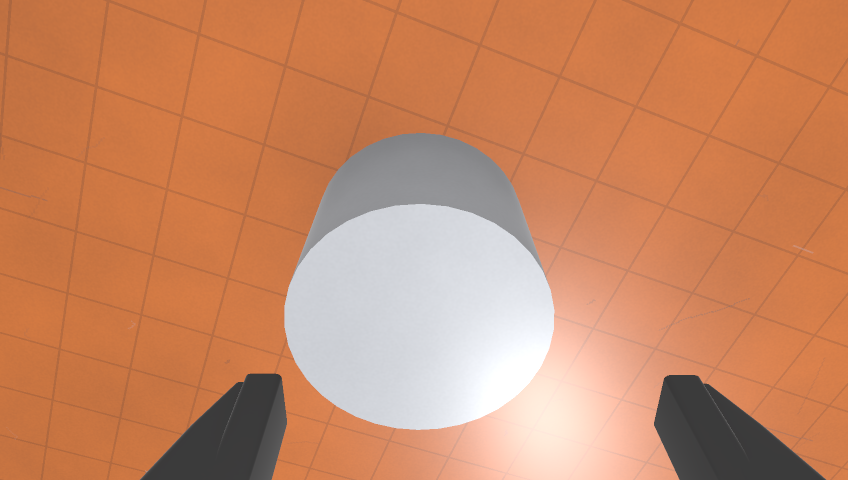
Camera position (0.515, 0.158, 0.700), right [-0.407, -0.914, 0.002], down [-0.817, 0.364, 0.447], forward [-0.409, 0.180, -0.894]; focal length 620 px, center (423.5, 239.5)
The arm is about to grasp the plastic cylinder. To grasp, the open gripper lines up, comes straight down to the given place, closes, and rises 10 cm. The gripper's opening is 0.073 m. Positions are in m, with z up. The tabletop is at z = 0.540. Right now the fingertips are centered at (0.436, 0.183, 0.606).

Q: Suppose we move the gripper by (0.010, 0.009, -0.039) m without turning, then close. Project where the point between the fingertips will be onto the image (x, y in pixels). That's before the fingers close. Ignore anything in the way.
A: (412, 275)

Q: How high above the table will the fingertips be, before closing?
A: 0.027 m

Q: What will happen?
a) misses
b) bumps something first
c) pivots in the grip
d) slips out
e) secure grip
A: e

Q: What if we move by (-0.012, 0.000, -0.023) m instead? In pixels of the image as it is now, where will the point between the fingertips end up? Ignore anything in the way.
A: (485, 370)

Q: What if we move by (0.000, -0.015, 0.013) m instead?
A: (555, 425)

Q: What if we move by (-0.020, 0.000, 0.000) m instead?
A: (508, 469)

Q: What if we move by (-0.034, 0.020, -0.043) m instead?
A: (440, 403)

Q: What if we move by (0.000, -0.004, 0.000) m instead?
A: (492, 392)
